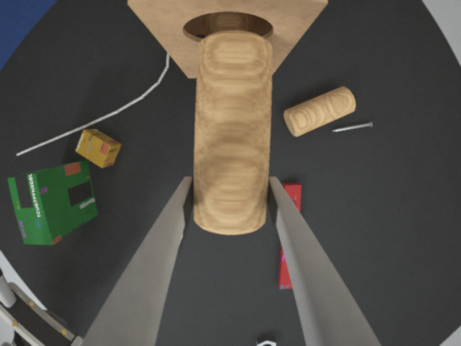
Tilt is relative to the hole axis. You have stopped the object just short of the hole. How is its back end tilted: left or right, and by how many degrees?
Left, 2°
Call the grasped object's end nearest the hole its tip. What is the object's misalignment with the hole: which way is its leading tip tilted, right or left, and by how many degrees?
Right, 2 degrees
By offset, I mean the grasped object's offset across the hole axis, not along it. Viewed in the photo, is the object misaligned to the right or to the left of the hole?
Right
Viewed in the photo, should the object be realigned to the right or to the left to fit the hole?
Left
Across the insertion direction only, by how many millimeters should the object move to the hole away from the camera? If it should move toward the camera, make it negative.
-5.9 mm
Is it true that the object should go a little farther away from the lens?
No
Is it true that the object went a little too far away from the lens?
Yes
